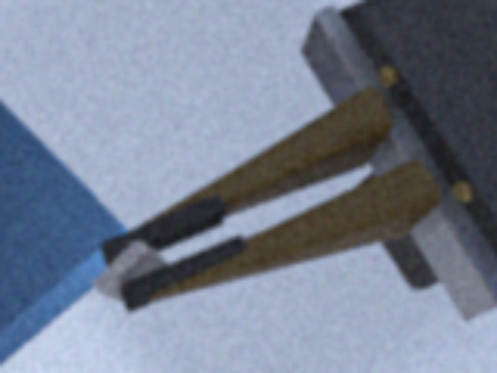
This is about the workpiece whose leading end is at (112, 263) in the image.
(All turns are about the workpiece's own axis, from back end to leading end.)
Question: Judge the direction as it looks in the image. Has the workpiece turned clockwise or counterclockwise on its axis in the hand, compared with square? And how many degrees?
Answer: Counterclockwise, 17°

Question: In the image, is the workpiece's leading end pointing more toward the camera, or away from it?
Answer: Toward

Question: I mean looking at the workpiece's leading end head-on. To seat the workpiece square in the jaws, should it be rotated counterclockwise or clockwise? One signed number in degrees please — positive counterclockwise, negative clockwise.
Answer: -17
